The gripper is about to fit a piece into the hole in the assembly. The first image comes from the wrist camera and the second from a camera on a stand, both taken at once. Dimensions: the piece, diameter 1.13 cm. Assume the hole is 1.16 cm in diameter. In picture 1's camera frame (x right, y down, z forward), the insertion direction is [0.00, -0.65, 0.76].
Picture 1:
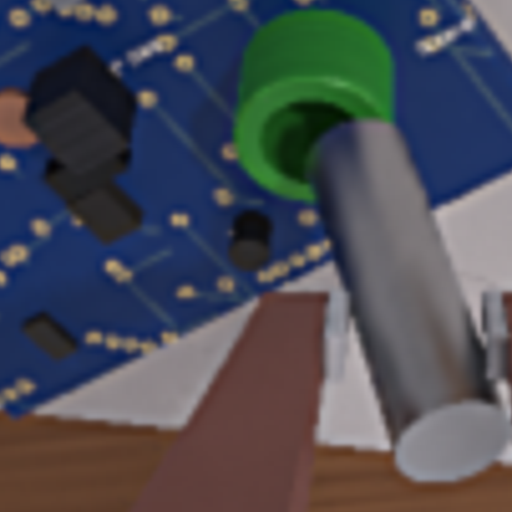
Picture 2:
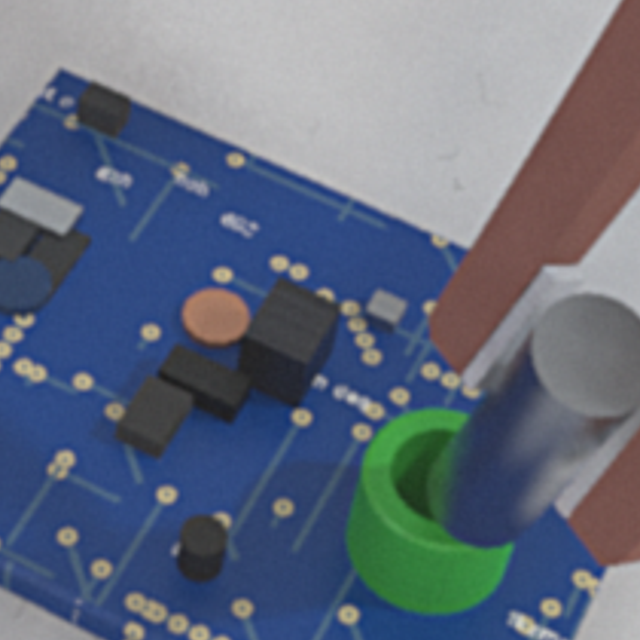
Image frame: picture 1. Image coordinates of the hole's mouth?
[313, 143]
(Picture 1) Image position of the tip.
[357, 159]
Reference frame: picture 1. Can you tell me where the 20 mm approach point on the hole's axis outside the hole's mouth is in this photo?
[304, 269]
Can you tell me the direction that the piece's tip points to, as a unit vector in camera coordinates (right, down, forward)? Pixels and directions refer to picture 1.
[-0.25, -0.68, 0.69]
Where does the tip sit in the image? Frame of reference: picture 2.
[482, 494]
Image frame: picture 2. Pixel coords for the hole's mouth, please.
[446, 476]
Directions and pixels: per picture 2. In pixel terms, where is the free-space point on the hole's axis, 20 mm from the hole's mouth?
[481, 360]
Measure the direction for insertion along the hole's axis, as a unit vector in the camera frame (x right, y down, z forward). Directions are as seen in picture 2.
[-0.07, 0.65, 0.76]
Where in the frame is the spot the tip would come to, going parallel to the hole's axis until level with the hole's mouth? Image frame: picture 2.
[476, 512]
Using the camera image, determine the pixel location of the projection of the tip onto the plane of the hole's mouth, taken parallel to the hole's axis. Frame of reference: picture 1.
[358, 140]
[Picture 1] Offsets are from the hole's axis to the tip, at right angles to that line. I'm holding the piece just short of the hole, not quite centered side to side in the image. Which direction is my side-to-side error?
Rightward.
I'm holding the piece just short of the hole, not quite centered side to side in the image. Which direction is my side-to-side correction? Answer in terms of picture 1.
Leftward.
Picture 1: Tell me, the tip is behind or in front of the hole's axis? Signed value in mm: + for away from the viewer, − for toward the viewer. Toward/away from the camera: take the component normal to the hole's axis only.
-1
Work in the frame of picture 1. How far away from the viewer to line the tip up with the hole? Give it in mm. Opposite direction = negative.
1
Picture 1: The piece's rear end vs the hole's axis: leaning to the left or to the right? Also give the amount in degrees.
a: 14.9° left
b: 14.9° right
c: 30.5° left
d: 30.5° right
b
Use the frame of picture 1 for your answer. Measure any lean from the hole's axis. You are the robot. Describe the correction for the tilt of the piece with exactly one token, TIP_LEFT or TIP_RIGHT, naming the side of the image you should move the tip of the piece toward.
TIP_RIGHT
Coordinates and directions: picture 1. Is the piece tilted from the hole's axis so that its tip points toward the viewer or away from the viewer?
toward
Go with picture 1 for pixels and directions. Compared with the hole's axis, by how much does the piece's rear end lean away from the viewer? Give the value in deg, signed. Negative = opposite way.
3.4
